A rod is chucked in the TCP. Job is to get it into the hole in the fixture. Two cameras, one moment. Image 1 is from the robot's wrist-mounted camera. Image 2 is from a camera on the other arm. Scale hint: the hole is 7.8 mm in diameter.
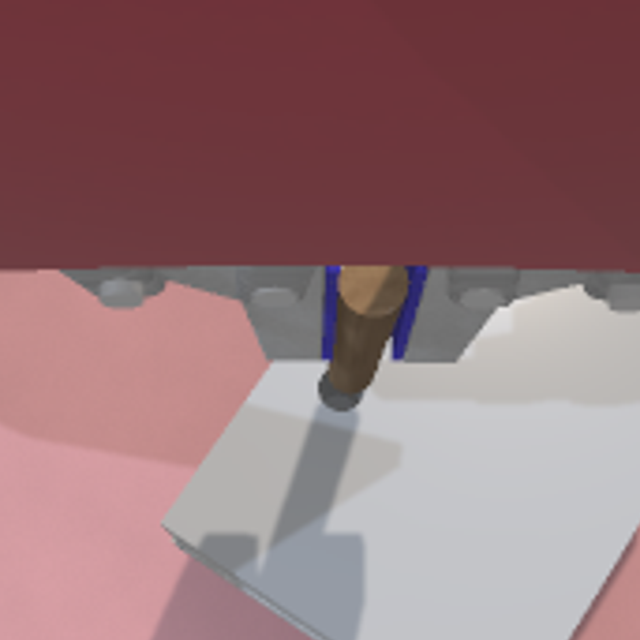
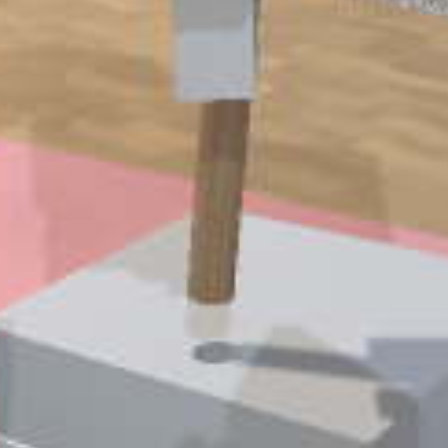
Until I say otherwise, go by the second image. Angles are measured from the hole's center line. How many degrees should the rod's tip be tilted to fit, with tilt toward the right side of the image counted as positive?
7°
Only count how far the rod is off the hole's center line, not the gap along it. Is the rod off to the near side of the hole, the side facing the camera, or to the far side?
far
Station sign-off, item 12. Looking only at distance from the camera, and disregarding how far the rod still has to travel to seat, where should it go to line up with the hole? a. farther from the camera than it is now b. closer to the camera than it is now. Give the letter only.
b
